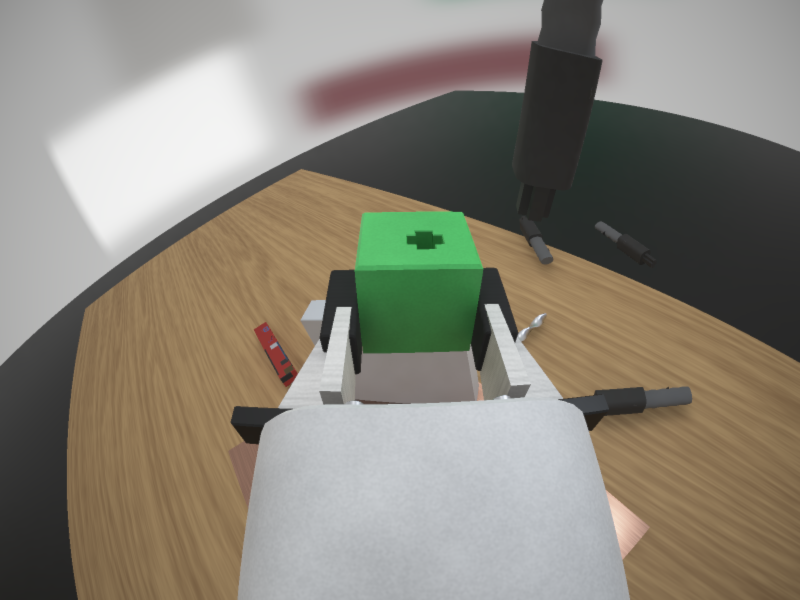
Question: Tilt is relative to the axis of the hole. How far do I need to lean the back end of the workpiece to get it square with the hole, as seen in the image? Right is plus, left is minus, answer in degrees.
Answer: -2°
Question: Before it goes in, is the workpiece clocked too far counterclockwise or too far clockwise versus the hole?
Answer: clockwise
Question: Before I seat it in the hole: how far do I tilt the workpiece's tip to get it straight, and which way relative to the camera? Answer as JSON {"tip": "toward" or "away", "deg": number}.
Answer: {"tip": "toward", "deg": 6}
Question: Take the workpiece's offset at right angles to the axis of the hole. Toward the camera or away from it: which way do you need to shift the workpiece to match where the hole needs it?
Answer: Toward
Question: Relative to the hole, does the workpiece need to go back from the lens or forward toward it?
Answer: Forward toward the lens, 7.9 mm.
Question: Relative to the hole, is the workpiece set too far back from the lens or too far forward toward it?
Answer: Too far back from the lens, 7.9 mm.
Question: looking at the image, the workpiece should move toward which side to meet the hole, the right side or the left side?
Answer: the left side
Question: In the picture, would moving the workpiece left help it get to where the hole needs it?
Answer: Yes
